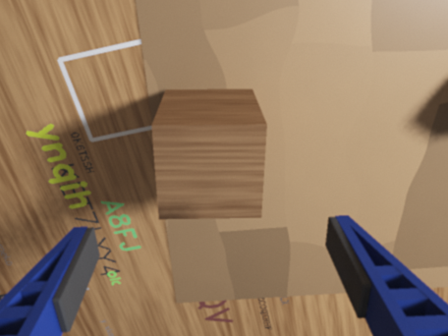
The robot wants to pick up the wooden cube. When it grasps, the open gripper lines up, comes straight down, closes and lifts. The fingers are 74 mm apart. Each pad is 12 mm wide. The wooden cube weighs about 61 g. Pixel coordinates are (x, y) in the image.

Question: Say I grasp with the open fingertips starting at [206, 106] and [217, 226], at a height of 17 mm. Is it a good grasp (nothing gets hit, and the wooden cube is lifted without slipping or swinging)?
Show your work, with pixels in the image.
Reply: Way in: a finger hits the wooden cube at [192, 129].
Answer: No
